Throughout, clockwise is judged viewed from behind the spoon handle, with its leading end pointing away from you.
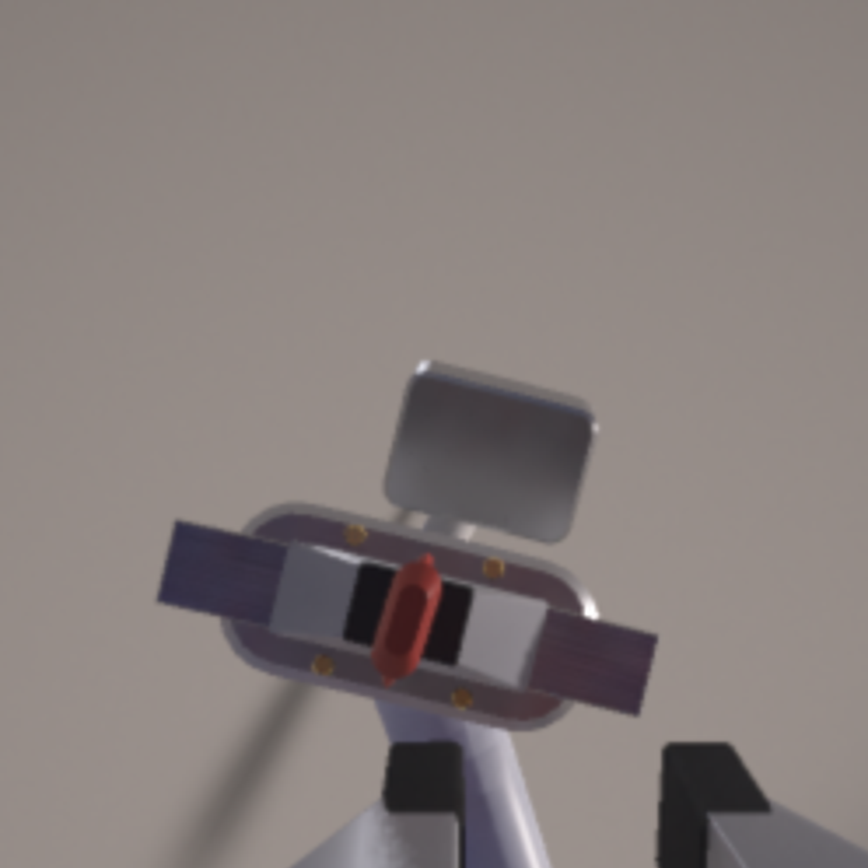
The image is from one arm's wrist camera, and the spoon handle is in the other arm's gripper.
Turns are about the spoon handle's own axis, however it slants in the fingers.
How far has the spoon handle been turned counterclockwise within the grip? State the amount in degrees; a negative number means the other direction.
4
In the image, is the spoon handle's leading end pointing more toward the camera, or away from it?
toward
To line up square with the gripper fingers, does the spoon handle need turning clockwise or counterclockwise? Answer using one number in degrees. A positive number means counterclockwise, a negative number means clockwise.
-4
